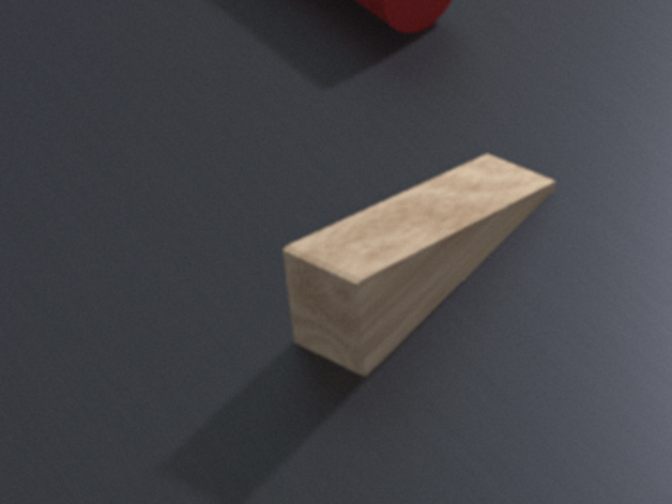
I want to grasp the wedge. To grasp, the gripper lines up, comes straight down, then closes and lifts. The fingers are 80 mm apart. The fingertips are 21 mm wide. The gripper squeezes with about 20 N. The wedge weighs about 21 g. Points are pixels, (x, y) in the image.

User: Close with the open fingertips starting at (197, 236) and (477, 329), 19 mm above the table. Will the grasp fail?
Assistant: No.
